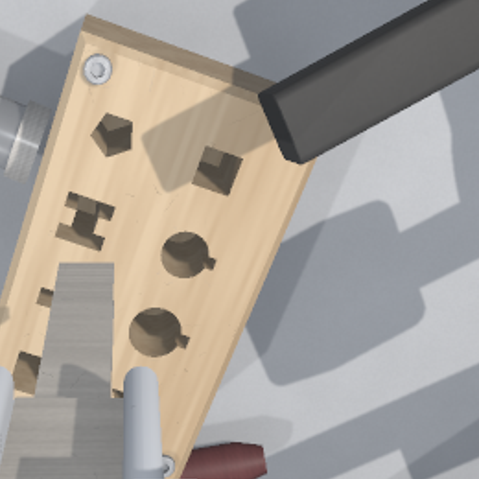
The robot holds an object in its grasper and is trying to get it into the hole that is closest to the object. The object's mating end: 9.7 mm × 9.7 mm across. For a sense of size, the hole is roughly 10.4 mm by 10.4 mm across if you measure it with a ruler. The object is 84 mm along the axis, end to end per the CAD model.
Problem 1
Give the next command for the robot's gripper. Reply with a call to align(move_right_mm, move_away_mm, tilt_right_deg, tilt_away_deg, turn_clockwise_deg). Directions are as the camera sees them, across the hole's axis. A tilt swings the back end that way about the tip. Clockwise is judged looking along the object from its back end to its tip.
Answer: align(-1.9, -0.3, 0, 0, 19)
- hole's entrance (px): [84, 221]
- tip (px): [86, 288]
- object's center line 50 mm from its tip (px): [73, 413]
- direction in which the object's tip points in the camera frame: [0.02, -0.48, 0.87]
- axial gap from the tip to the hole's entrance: 40 mm
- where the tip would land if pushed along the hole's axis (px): [93, 224]
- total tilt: 0 deg
